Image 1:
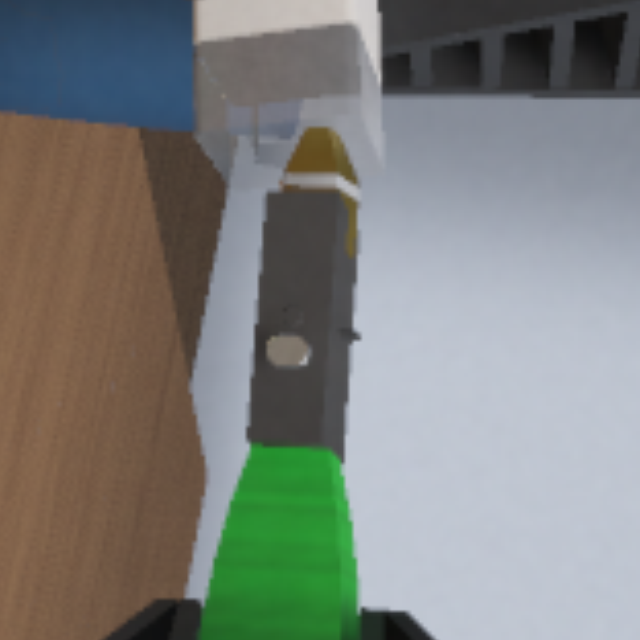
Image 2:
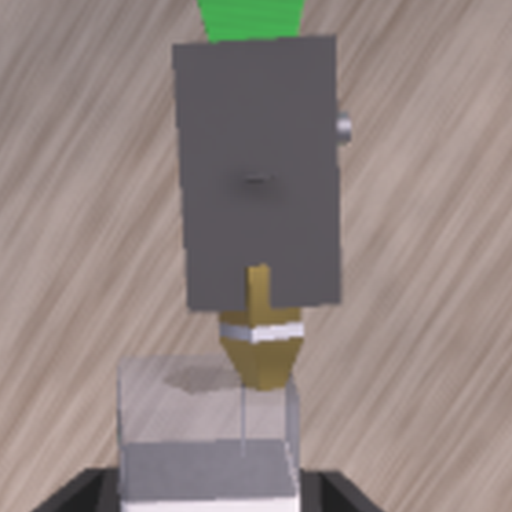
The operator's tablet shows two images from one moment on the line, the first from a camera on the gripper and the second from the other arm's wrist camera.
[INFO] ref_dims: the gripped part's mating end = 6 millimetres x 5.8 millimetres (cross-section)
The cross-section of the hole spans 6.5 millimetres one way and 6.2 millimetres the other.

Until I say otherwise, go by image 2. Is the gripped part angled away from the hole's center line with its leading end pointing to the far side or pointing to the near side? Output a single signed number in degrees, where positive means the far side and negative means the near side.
-6

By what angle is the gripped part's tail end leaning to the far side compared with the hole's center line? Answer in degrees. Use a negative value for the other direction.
6

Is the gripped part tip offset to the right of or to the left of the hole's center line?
right

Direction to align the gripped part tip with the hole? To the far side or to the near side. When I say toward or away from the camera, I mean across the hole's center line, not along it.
far side
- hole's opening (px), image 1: [292, 154]
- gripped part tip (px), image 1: [320, 132]
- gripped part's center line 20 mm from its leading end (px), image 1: [300, 401]
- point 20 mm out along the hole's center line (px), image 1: [298, 410]
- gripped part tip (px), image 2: [266, 387]
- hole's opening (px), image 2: [205, 379]
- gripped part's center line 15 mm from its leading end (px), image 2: [257, 173]
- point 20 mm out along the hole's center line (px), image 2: [199, 100]
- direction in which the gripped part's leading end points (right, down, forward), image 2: [0.06, 0.97, 0.25]
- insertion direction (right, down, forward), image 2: [0.03, 0.94, 0.35]
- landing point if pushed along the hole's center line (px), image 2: [266, 390]
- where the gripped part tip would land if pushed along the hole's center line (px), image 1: [320, 129]
